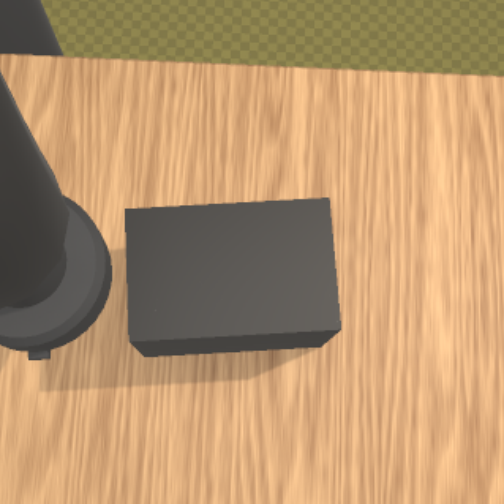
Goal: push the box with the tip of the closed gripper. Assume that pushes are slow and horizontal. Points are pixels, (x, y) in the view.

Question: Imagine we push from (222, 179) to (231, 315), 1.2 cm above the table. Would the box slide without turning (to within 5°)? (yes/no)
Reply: yes
